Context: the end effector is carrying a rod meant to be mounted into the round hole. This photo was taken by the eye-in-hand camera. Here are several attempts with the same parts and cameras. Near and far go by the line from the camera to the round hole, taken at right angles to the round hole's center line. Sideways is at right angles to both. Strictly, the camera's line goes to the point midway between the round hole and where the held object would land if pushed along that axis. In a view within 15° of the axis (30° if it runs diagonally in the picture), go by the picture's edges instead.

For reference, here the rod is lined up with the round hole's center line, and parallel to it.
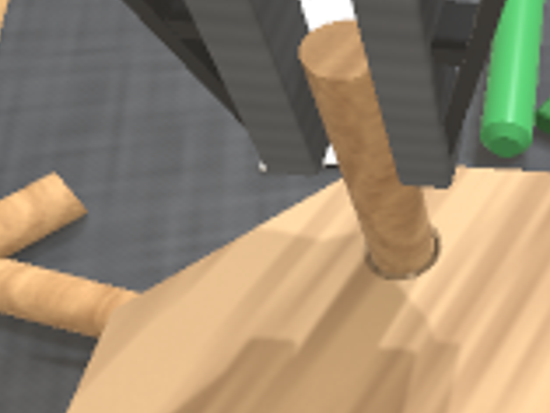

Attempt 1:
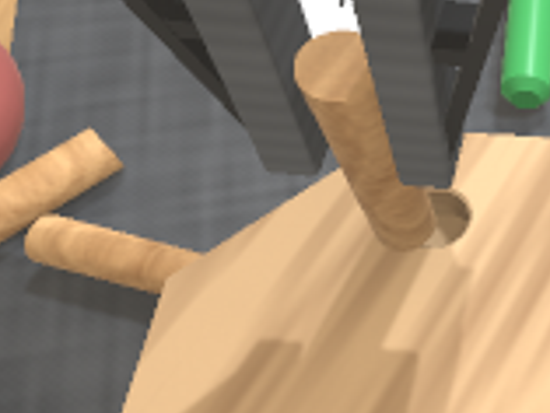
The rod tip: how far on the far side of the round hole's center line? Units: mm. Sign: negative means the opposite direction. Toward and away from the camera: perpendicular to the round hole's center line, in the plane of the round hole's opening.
-0.9
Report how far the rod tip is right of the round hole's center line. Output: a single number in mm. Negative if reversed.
-4.0
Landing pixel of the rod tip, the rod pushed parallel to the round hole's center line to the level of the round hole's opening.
(407, 231)

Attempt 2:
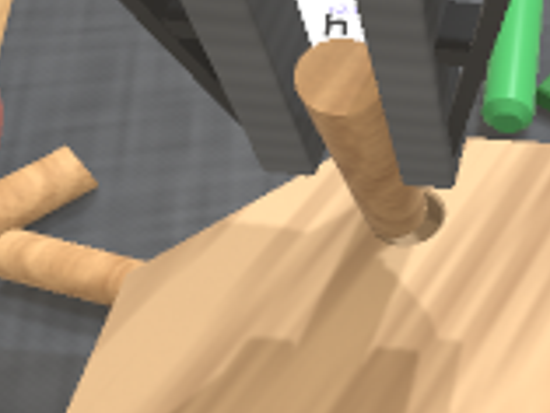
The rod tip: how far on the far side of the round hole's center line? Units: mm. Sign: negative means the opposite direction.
0.6
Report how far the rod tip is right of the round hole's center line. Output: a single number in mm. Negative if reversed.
-1.4
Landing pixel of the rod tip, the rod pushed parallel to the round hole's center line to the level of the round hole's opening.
(396, 214)

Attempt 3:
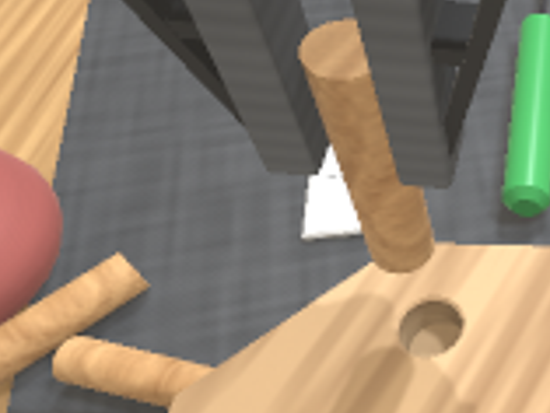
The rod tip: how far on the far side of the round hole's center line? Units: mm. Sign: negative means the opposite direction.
4.2
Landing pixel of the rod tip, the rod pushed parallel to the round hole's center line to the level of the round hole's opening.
(424, 301)

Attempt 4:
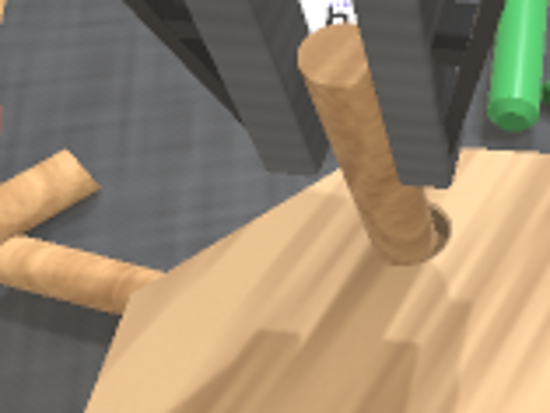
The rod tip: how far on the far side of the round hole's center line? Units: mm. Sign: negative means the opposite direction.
-1.0
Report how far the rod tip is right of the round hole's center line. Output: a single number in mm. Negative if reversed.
-1.5
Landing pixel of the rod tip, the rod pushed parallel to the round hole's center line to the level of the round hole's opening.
(404, 240)

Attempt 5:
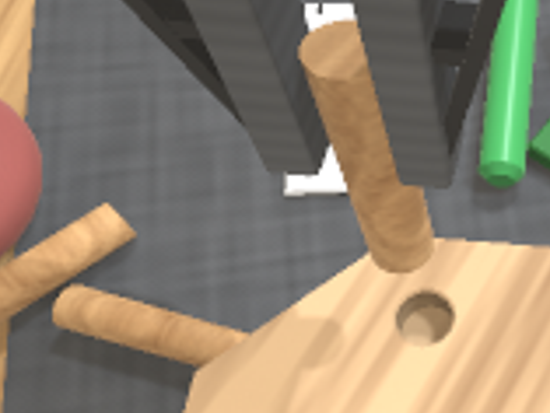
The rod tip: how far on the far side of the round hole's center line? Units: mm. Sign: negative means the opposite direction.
0.3
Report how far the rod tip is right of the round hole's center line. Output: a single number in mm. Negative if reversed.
0.1
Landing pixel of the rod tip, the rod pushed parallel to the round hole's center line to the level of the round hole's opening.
(424, 315)

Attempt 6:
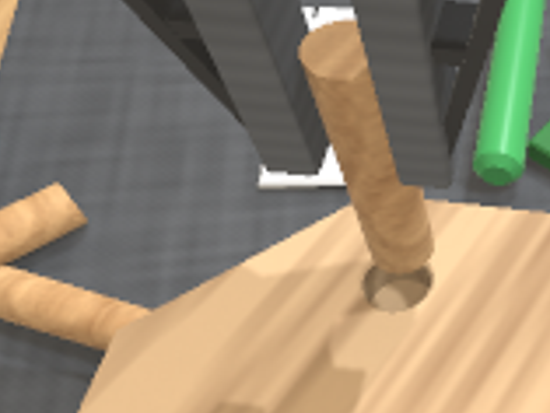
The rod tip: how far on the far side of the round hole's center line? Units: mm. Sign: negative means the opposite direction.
0.1
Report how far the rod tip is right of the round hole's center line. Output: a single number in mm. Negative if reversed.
1.7
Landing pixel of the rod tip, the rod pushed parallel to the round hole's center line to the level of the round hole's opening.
(409, 277)
